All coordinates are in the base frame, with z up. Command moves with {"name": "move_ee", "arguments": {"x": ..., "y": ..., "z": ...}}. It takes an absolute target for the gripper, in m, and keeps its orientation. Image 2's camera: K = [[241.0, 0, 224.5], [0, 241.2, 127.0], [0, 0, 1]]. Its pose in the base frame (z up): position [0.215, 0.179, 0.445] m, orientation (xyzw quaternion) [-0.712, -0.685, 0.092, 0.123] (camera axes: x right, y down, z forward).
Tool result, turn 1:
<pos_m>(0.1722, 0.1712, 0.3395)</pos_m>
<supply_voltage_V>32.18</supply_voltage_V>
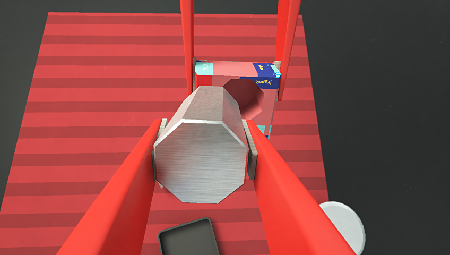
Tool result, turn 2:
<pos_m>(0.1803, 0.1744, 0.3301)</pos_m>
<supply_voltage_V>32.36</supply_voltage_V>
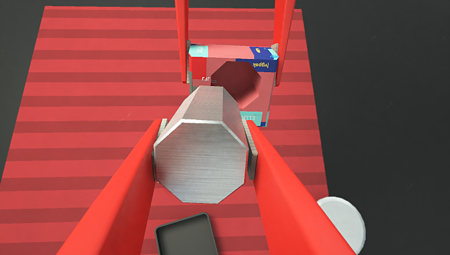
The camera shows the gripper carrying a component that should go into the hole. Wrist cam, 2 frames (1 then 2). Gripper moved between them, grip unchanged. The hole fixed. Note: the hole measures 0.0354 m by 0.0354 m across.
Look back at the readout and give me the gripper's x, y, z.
(0.1803, 0.1744, 0.3301)
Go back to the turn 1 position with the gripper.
{"name": "move_ee", "arguments": {"x": 0.1722, "y": 0.1712, "z": 0.3395}}
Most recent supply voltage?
32.36 V
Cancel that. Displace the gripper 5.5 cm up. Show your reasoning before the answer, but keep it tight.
Now at (0.1803, 0.1744, 0.3301)
Move by (0.0000, 0.0000, 0.0550)
x: 0.1803 + 0.0000 = 0.1803
y: 0.1744 + 0.0000 = 0.1744
z: 0.3301 + 0.0550 = 0.3851
Answer: {"name": "move_ee", "arguments": {"x": 0.1803, "y": 0.1744, "z": 0.3851}}
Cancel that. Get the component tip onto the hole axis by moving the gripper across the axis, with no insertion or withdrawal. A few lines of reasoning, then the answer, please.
Now at (0.1803, 0.1744, 0.3301)
Move by (-0.0037, 0.0181, 0.0044)
x: 0.1803 - 0.0037 = 0.1766
y: 0.1744 + 0.0181 = 0.1925
z: 0.3301 + 0.0044 = 0.3345
Answer: {"name": "move_ee", "arguments": {"x": 0.1766, "y": 0.1925, "z": 0.3345}}
